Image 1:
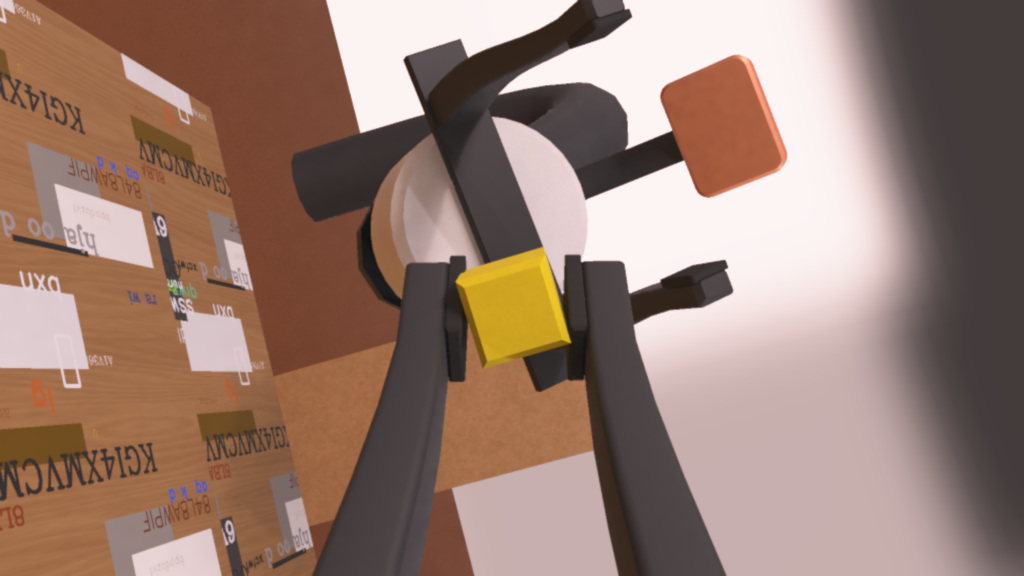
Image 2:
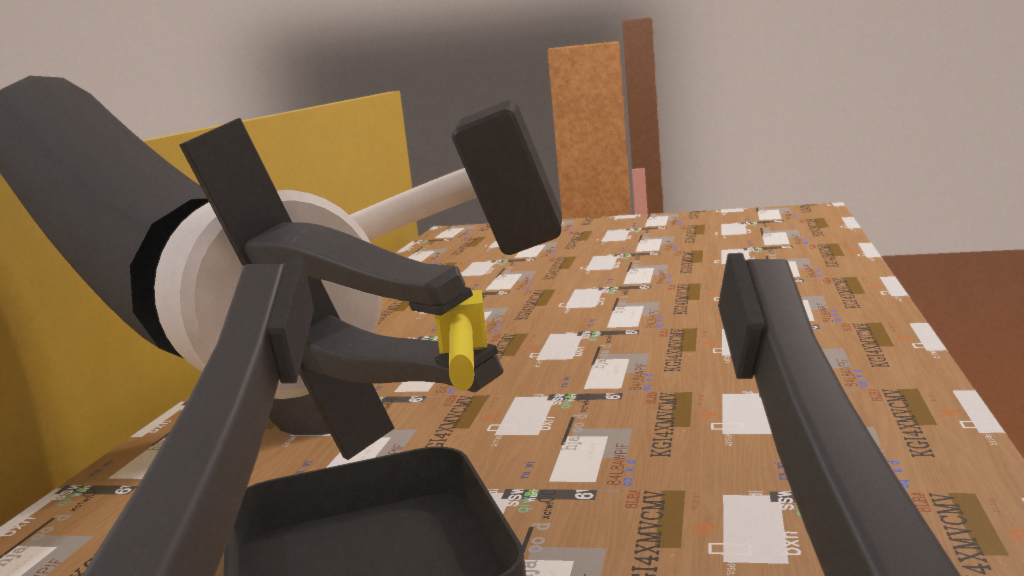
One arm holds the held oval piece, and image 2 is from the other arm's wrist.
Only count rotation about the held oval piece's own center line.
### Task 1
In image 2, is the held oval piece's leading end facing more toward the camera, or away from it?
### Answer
toward
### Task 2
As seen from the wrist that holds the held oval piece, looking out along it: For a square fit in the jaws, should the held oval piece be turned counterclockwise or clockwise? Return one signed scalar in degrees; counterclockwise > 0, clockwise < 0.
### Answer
-16.3
